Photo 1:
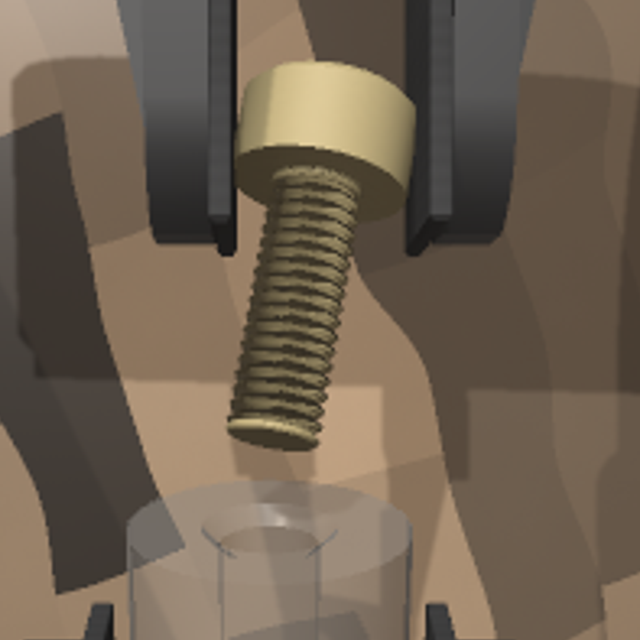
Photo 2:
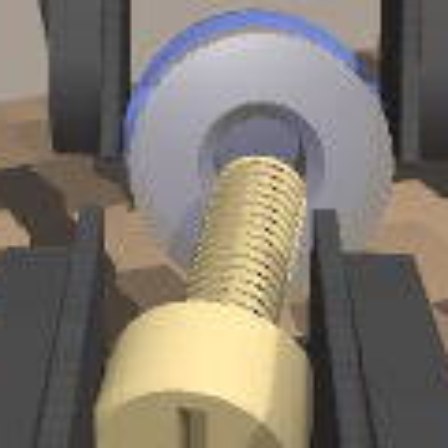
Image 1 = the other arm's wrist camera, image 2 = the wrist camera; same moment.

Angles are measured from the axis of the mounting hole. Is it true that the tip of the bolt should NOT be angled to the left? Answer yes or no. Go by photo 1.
yes
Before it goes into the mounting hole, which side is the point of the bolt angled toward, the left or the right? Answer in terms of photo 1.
It's angled toward the left.
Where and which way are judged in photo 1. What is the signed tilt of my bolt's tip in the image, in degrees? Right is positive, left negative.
-10°
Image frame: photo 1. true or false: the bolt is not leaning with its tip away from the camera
true
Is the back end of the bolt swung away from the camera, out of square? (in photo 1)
Yes
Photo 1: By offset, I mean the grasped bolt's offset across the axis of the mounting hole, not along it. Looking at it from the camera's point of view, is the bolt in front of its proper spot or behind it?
behind
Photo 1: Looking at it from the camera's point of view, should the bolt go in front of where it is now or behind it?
front
